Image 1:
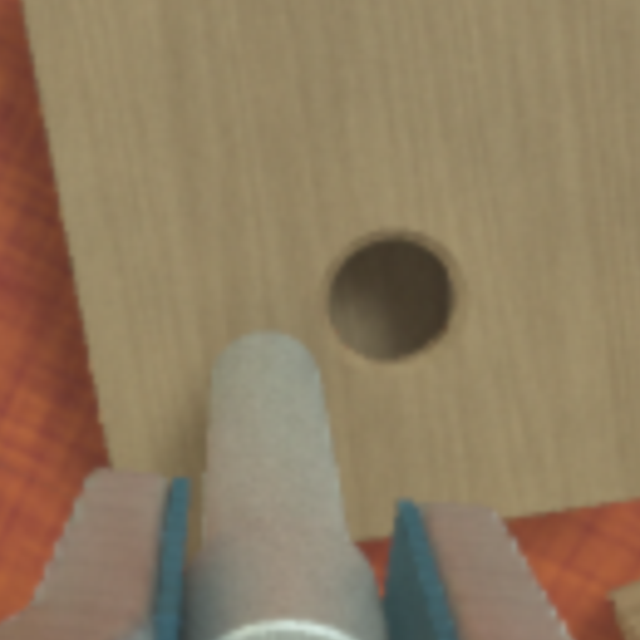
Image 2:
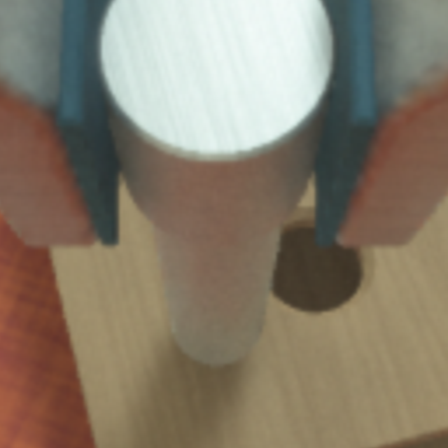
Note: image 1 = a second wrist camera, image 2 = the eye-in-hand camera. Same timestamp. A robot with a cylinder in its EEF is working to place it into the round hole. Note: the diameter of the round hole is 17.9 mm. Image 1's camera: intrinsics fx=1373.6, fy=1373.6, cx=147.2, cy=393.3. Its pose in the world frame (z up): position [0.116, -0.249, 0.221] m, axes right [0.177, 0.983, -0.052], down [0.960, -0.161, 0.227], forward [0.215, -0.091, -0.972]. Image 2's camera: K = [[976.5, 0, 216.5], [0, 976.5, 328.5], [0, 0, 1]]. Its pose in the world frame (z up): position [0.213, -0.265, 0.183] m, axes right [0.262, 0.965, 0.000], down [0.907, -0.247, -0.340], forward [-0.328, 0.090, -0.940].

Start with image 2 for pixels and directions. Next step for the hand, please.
Swing the cylinder's tail end 6 degrees away from the camera, pivoting on its tip. Shift the cylinder 14.9 mm right and 14.3 mm away from the camera. Then slide it straight in.
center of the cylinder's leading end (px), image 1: (265, 383)
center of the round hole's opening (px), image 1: (392, 304)
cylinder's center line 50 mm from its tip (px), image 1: (274, 536)
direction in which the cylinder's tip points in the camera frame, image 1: [0.06, -0.33, 0.94]
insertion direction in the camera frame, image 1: [0.05, -0.23, 0.97]
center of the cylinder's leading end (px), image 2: (216, 319)
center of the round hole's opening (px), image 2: (314, 260)
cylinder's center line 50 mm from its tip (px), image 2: (216, 211)
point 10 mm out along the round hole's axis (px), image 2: (319, 235)
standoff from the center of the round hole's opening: 3.8 mm
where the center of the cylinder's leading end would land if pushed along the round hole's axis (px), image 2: (216, 327)
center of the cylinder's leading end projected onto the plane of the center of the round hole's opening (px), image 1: (264, 377)
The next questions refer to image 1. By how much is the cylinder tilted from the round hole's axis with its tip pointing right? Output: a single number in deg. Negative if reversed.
1
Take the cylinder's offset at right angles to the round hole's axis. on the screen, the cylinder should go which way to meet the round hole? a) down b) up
b
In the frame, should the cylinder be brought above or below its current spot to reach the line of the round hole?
Above
